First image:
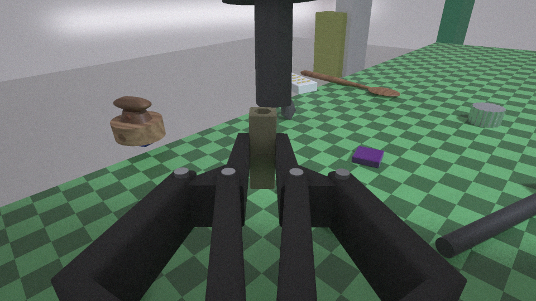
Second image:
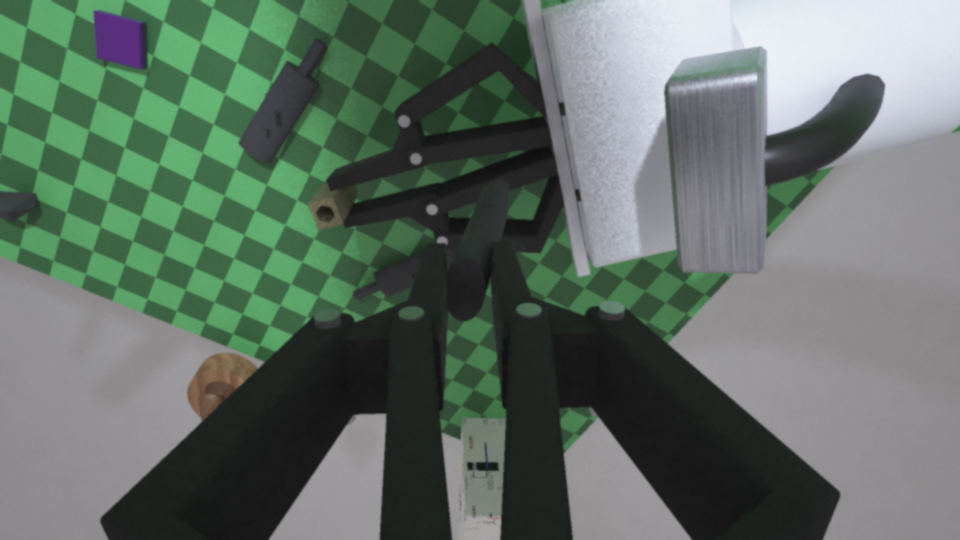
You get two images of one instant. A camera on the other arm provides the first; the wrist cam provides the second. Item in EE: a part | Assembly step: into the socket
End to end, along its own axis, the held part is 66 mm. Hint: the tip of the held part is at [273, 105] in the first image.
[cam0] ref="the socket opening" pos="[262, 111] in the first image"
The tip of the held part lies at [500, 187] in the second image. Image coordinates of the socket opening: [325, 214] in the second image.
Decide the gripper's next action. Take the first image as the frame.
Swing the part's tail end 11° toward the camera, pivoting on its tip. Roll it 21° counterclockwise, as seen from its tail end. Shift the part 3 mm left and 71 mm away from the camera. Then guide it straight in.
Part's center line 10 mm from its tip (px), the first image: [273, 46]
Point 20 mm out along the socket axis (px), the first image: [263, 64]
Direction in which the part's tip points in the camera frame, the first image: [0.01, 0.96, 0.29]
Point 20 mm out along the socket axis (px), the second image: [312, 233]
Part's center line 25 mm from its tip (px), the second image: [489, 217]
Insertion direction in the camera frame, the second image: [-0.03, -0.45, 0.89]
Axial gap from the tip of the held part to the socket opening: 28 mm
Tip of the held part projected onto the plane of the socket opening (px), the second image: [495, 164]
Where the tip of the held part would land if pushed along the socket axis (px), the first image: [270, 224]
